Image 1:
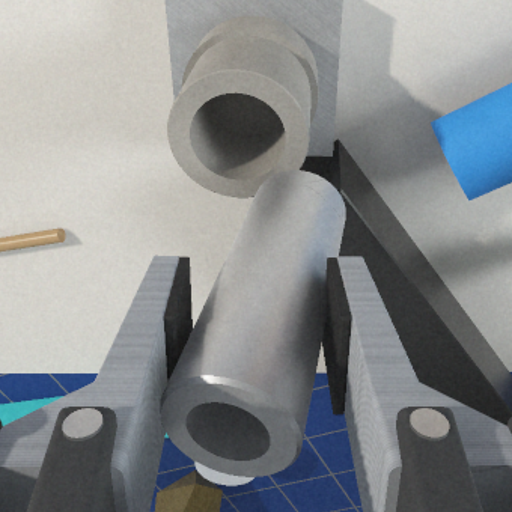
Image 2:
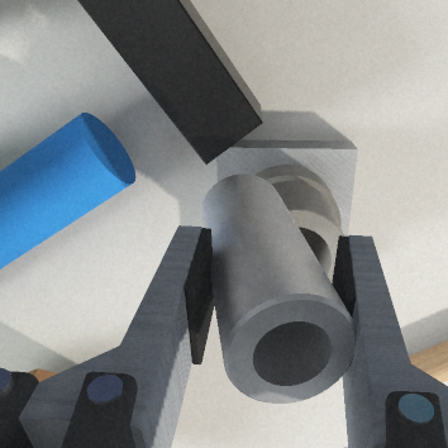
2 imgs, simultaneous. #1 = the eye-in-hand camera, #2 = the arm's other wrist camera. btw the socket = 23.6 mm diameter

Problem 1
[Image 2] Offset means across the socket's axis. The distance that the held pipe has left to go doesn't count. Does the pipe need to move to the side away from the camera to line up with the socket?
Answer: Yes
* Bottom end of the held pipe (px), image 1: (299, 211)
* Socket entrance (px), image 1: (237, 138)
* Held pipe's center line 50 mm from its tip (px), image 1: (249, 364)
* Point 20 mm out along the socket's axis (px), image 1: (225, 180)
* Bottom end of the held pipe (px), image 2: (242, 214)
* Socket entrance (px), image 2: (293, 262)
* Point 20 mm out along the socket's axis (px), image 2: (299, 295)
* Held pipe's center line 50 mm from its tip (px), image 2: (276, 310)
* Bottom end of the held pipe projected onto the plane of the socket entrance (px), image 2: (242, 208)
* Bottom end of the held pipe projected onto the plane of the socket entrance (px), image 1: (299, 200)

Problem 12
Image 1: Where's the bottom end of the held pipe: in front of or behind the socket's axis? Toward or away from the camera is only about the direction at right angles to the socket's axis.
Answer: Behind

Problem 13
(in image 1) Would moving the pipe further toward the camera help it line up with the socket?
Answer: Yes

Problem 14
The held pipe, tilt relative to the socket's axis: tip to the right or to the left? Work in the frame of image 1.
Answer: Right

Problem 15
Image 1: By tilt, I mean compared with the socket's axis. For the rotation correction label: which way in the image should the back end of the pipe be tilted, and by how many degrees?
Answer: Right, 8°
